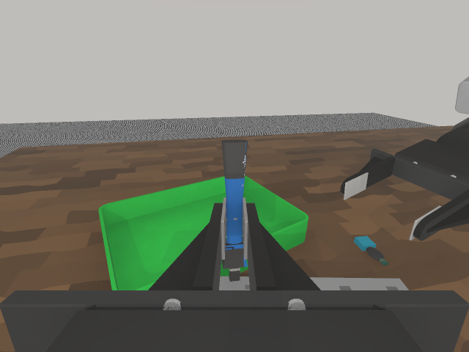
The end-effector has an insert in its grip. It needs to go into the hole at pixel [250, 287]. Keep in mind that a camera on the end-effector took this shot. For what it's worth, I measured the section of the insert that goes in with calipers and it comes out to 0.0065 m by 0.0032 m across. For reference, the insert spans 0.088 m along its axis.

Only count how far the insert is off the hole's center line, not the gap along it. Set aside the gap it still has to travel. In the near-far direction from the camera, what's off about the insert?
It's too far from the camera.
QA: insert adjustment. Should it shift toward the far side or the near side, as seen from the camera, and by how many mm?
Near side, 5 mm
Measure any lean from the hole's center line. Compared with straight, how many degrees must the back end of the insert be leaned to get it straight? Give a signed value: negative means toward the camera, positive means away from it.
-8°
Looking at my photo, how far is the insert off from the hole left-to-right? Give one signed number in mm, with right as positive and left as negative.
-10 mm
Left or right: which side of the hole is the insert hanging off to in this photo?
left
